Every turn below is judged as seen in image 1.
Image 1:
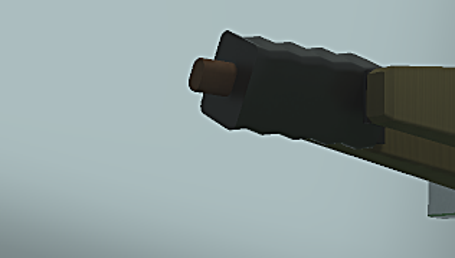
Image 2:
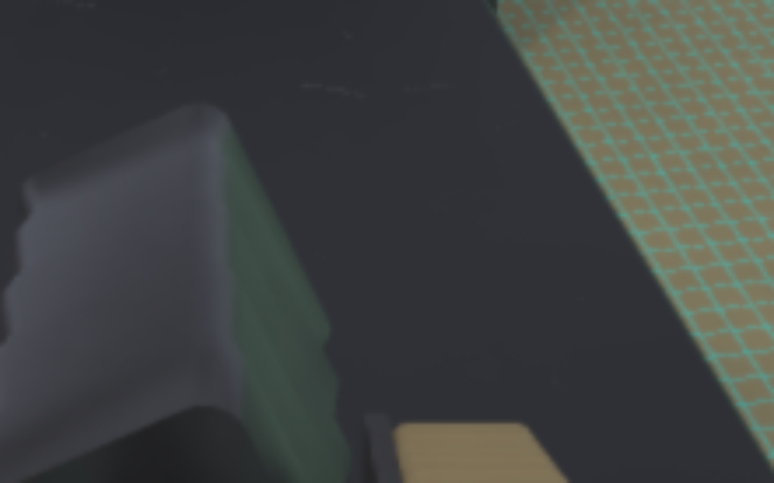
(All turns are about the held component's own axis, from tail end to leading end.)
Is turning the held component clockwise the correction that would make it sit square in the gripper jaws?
no
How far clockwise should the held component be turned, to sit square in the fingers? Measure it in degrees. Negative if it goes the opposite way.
-26
